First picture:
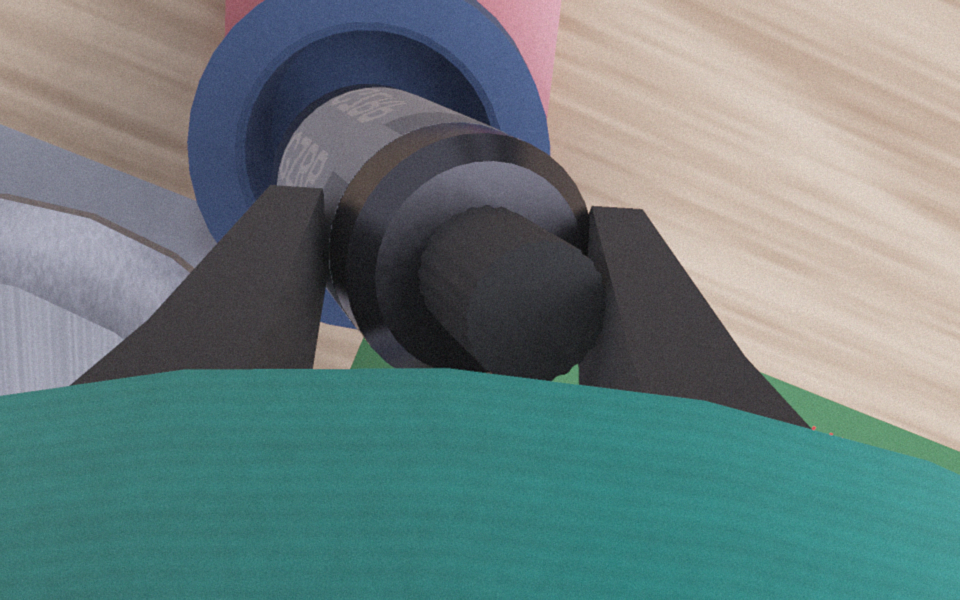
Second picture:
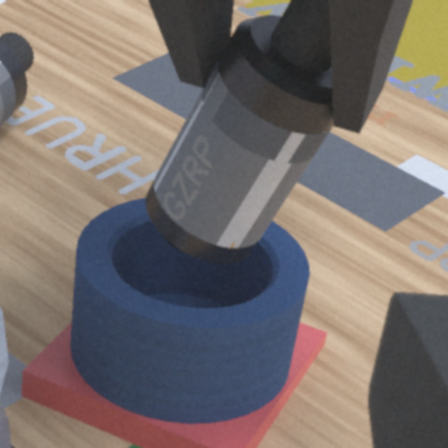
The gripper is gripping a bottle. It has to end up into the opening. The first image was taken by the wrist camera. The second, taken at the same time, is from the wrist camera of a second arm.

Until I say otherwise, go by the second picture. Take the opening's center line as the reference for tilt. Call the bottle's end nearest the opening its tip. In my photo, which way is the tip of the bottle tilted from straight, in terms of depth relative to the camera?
Away from the camera
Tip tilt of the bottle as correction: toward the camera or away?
As correction, the tip should be tilted 5° toward the camera.
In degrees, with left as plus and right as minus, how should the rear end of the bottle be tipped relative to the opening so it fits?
+19°
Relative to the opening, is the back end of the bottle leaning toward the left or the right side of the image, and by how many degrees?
Toward the right side, 19 degrees
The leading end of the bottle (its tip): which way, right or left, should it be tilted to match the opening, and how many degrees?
Right, 19°
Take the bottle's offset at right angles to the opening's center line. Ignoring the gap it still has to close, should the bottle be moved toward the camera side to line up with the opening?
No
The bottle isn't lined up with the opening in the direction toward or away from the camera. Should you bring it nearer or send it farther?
Farther
